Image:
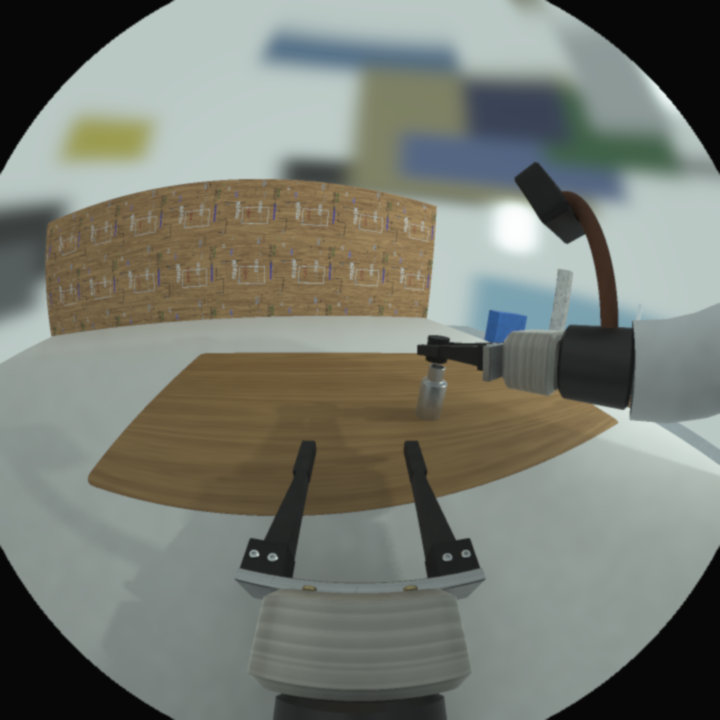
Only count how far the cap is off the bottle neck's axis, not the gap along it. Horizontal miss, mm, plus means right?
-2.3 mm
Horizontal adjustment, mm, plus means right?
2.3 mm
